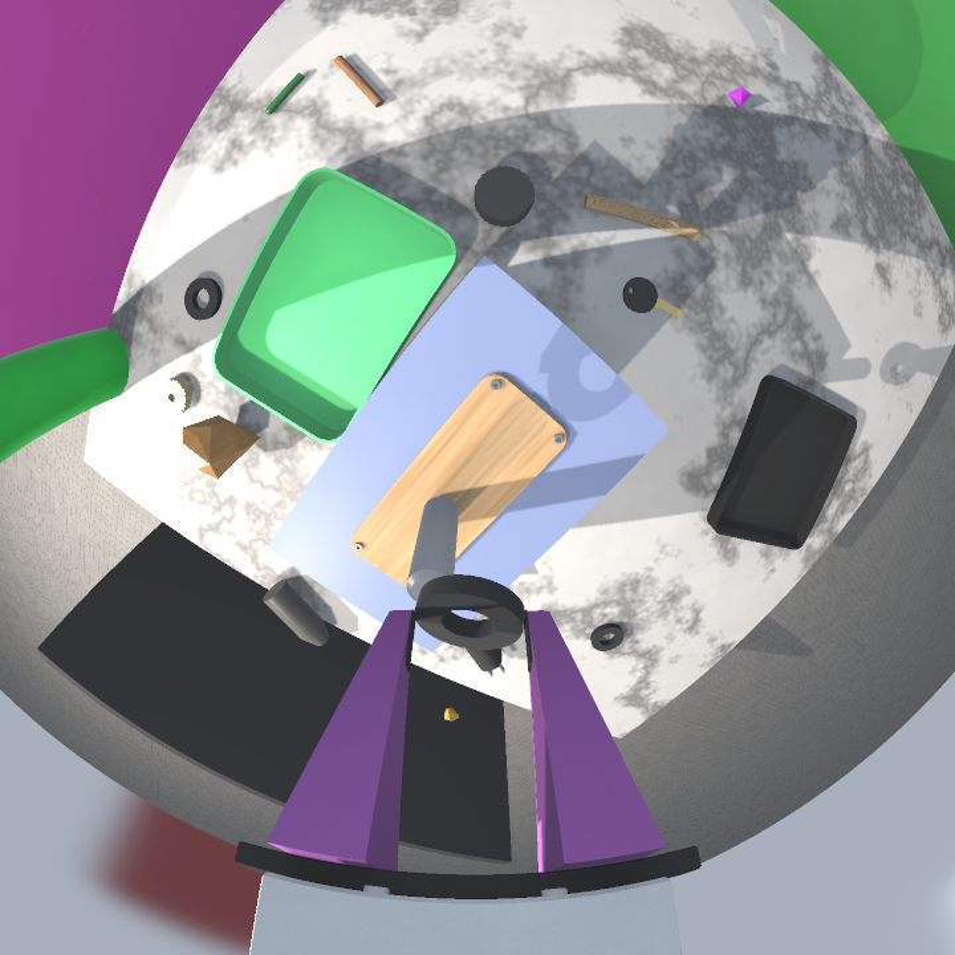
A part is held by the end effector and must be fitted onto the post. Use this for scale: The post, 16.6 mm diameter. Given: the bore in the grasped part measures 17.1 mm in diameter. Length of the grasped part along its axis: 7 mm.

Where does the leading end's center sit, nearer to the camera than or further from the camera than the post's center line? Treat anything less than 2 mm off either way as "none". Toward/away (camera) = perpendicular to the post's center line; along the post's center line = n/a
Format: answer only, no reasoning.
nearer
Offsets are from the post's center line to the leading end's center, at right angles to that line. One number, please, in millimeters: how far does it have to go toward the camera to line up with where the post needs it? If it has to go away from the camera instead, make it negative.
-6.0 mm
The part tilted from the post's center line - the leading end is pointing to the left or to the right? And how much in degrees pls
right, 8 degrees
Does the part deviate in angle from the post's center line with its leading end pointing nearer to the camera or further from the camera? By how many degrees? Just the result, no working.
nearer, 18 degrees
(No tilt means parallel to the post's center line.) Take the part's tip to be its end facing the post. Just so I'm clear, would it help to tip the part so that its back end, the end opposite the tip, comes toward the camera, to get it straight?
Yes
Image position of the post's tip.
[429, 591]
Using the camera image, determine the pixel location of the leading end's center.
[471, 606]
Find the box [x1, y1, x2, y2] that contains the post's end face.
[411, 577, 447, 605]
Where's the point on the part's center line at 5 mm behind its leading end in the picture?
[468, 619]
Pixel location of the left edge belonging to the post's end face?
[411, 589]
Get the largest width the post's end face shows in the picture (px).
36 px
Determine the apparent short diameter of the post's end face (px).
27 px
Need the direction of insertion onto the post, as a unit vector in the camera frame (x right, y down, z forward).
[0.00, -0.41, 0.91]
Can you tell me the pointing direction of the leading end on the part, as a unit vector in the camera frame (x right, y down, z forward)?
[0.16, -0.65, 0.74]
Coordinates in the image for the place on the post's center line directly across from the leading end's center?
[425, 615]
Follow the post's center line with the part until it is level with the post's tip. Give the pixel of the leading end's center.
[471, 581]
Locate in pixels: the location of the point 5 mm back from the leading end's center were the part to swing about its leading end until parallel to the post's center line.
[471, 616]
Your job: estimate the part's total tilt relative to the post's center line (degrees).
20 degrees
